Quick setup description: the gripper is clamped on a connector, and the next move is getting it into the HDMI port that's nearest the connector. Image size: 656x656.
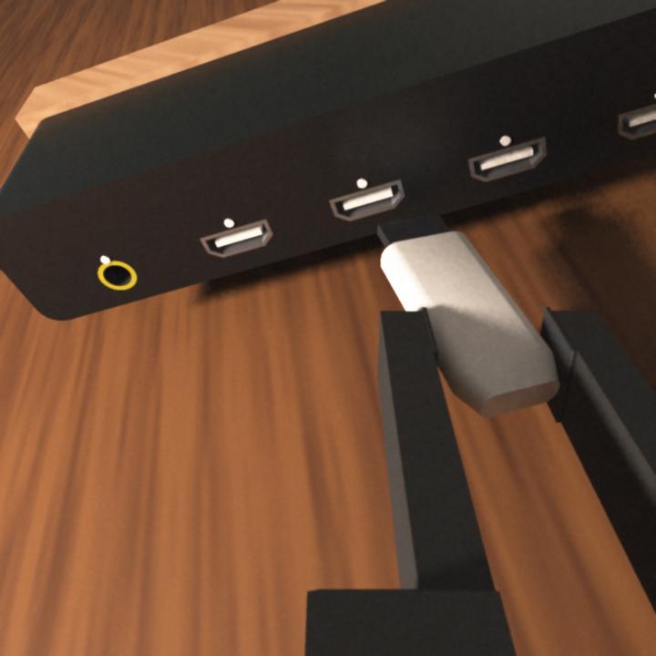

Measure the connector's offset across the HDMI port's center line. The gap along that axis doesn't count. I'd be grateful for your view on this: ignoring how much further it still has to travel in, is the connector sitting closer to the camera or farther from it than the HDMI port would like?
farther
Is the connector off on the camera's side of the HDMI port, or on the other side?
the other side
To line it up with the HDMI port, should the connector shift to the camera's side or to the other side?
the camera's side
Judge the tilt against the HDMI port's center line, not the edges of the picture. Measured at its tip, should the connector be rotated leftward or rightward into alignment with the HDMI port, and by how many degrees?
Rightward, 13°
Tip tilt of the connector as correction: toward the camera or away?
As correction, the tip should be tilted 4° away from the camera.
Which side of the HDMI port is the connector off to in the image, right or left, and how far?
Right, 7 mm
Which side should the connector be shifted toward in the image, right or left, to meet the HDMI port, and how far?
Left, 7 mm
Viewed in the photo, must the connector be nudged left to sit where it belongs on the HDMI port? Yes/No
Yes
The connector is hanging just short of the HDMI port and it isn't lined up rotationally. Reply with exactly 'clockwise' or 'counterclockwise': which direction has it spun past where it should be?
clockwise
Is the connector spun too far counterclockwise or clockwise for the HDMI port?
Clockwise
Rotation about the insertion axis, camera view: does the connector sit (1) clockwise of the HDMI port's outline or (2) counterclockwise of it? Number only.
1
